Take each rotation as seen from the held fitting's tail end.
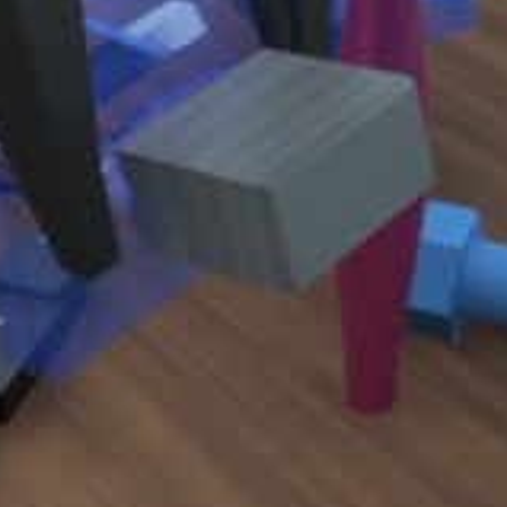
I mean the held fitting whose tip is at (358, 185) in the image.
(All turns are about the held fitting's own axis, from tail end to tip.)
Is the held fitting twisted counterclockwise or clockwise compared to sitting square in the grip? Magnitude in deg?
clockwise, 4°
